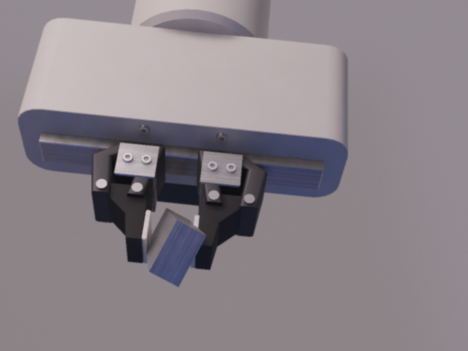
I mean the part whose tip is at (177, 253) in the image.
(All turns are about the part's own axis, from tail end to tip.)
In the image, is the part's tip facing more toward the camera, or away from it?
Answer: Toward

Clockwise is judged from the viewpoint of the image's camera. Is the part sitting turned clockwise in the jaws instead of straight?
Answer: Yes

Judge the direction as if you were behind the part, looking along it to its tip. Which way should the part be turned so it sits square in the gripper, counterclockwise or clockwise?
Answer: Clockwise

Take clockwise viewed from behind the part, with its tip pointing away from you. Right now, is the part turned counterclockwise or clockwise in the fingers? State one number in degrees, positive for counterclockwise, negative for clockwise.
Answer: 23
